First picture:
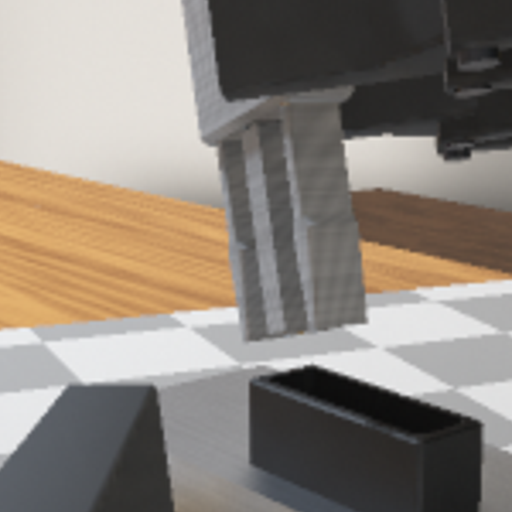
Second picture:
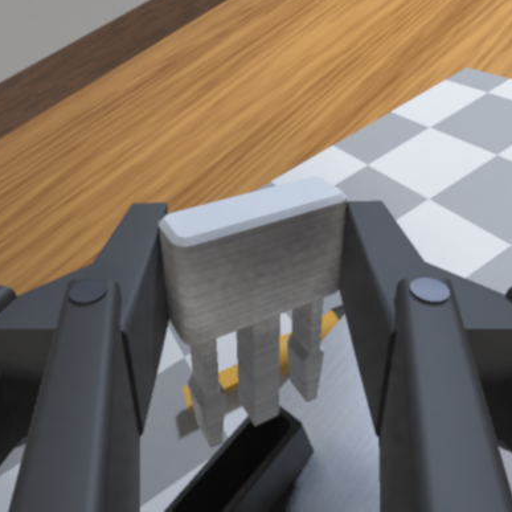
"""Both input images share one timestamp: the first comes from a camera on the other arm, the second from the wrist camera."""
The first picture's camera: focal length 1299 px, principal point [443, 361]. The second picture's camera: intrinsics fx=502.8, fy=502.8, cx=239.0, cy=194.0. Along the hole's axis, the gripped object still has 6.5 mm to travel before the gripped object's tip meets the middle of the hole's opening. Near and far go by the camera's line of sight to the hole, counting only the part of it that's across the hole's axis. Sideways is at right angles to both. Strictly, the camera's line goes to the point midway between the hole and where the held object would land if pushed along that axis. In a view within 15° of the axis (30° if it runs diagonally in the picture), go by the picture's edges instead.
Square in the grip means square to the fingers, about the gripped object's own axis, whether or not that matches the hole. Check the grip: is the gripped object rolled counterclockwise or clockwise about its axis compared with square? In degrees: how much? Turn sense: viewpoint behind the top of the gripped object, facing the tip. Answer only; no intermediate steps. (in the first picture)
Counterclockwise, 29°
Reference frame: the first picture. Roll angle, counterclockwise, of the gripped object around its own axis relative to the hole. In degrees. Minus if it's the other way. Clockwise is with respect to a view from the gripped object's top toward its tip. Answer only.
-15
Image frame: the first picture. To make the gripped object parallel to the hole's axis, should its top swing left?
No
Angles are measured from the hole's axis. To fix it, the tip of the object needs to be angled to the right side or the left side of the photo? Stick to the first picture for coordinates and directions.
It needs to be angled to the left side.
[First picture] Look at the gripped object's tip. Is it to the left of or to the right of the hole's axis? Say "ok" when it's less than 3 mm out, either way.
Left
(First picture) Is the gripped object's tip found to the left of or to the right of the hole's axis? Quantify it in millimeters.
Left, 7.9 mm
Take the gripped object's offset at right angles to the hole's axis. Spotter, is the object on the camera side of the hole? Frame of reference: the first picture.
No
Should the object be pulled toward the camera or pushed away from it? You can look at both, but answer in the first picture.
pulled
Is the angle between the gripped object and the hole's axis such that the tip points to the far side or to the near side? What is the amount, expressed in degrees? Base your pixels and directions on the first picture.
Near side, 16°
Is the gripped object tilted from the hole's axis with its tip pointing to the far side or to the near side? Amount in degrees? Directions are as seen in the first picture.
Near side, 16°
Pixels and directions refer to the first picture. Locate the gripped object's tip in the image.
[302, 333]
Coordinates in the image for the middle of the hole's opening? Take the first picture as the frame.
[361, 399]
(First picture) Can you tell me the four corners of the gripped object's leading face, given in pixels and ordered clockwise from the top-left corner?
[241, 342], [317, 329], [369, 323], [289, 336]
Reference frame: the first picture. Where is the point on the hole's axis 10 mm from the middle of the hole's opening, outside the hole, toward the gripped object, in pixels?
[363, 324]
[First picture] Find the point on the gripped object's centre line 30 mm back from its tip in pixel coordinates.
[271, 110]
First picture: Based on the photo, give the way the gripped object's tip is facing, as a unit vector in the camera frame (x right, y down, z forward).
[0.13, 0.99, 0.02]
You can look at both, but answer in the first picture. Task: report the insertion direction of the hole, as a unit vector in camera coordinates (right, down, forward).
[-0.03, 0.96, 0.28]
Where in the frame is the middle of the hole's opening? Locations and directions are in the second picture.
[232, 468]
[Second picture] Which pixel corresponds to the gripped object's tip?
[258, 409]
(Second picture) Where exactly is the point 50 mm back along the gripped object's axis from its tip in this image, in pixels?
[256, 203]
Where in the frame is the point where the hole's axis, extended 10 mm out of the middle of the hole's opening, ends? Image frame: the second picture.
[217, 444]
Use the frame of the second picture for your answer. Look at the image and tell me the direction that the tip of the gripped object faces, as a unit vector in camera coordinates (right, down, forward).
[0.02, 0.89, 0.46]
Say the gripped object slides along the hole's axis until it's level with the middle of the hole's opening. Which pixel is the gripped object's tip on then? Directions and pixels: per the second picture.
[266, 424]
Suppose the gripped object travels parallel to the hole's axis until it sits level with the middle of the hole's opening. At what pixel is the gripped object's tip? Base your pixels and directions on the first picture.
[302, 380]
